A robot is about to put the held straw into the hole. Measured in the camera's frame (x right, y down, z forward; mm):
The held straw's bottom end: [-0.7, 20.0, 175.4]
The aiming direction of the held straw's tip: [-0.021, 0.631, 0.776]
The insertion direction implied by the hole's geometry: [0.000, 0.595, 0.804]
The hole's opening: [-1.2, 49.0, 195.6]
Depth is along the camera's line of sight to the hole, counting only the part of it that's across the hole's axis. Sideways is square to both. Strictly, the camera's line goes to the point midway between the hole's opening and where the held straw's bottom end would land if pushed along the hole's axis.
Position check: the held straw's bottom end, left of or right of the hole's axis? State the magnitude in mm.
1 mm right
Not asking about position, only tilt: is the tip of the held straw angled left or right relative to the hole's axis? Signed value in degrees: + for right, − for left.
-1
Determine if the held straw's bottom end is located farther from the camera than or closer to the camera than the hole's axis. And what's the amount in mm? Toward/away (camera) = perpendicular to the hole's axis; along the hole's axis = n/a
11 mm farther
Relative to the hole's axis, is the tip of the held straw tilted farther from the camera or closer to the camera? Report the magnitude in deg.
3 degrees closer
